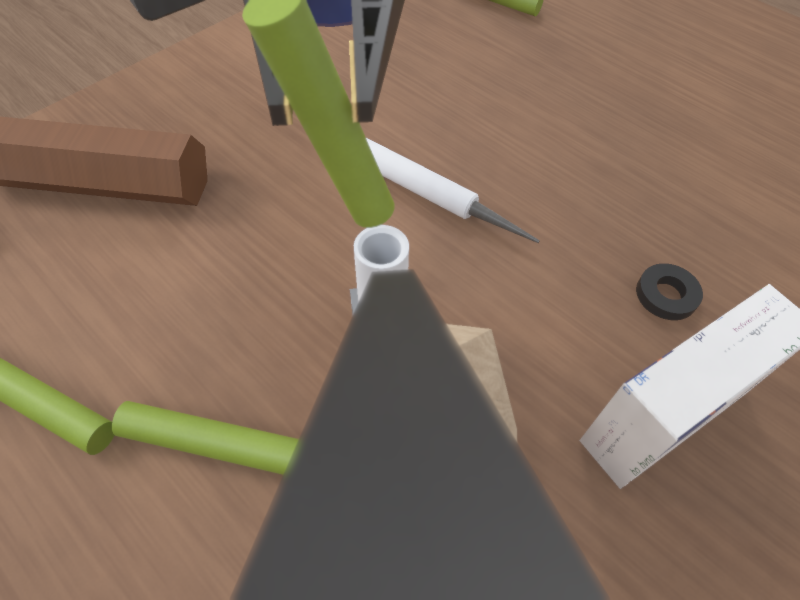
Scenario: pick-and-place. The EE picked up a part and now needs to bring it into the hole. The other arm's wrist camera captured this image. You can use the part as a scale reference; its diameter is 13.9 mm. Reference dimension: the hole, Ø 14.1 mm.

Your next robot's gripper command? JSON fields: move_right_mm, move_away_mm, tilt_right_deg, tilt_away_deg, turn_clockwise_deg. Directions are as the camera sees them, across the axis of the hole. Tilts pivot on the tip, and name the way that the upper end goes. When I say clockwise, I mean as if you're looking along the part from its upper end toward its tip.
{"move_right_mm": 2.3, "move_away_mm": 3.0, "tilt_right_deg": 16, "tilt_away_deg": 2, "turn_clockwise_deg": 0}
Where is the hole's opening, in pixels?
[381, 246]
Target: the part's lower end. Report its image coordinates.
[373, 210]
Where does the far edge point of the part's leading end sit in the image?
[372, 193]
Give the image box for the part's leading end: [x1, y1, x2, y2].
[352, 192, 394, 227]
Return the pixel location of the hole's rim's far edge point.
[380, 230]
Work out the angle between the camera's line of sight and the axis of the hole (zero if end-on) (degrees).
39
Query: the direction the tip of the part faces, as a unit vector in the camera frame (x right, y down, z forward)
[0.27, 0.49, 0.83]
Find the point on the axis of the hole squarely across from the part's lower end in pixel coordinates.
[380, 202]
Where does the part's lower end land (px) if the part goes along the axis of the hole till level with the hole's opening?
[375, 253]
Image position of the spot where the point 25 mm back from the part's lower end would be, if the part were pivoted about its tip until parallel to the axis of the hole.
[371, 149]
